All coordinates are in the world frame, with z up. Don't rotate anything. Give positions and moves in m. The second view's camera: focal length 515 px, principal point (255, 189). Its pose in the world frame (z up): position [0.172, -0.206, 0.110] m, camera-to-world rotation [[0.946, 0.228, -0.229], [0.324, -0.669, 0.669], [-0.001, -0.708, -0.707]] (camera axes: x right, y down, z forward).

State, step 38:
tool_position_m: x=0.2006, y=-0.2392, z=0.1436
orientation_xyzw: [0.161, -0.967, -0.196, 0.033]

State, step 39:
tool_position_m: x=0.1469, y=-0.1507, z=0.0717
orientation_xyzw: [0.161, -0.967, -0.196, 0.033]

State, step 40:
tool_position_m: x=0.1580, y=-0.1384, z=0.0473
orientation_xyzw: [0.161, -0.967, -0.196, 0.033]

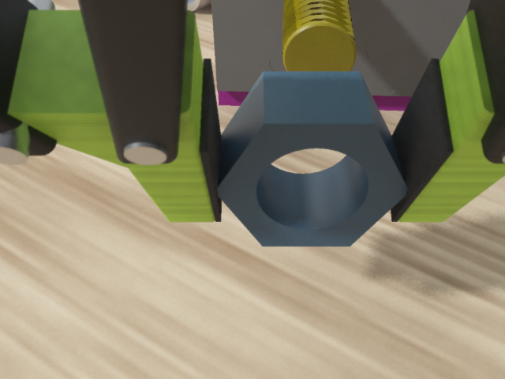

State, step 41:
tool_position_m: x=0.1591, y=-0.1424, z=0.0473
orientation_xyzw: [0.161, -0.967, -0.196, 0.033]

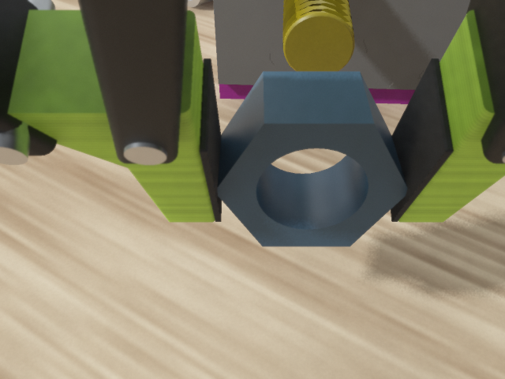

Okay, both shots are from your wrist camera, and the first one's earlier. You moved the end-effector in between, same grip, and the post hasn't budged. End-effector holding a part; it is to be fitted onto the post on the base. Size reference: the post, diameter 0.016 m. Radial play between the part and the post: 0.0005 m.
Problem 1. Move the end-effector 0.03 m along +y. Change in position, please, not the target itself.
x=0.0000, y=0.0300, z=0.0000
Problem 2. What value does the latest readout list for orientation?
[0.161, -0.967, -0.196, 0.033]
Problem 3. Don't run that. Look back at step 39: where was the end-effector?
x=0.1469, y=-0.1507, z=0.0717
